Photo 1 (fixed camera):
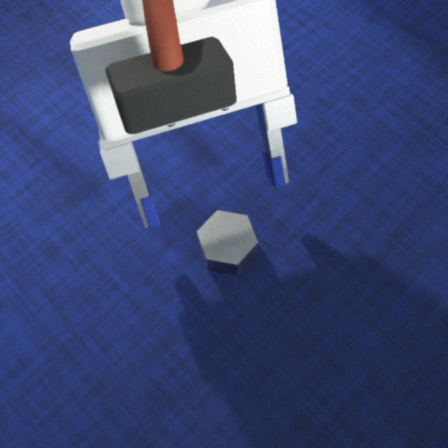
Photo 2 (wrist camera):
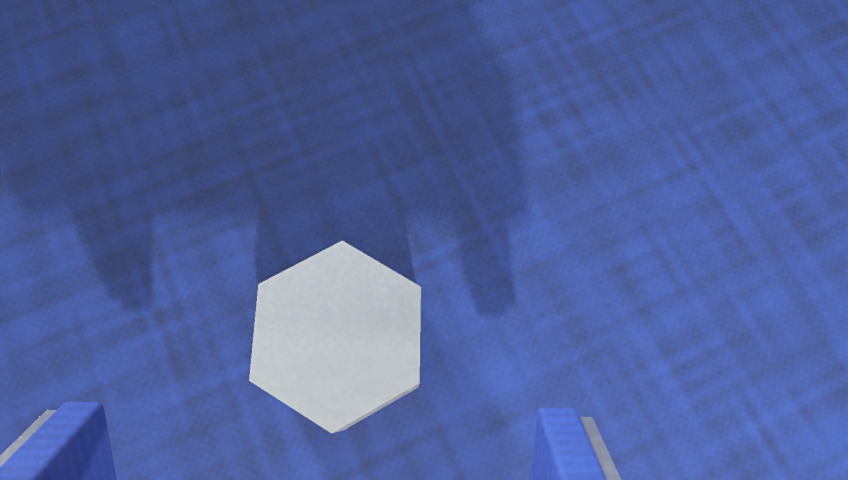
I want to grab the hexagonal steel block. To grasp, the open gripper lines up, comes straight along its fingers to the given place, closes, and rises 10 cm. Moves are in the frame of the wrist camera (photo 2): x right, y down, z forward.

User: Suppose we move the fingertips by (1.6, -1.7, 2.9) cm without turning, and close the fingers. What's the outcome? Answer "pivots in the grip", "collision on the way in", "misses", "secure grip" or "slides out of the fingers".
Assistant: secure grip

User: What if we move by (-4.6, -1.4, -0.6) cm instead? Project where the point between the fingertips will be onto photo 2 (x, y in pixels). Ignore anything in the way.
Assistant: (71, 383)

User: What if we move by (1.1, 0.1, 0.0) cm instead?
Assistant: (381, 456)

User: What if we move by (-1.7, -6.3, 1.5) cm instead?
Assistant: (256, 141)
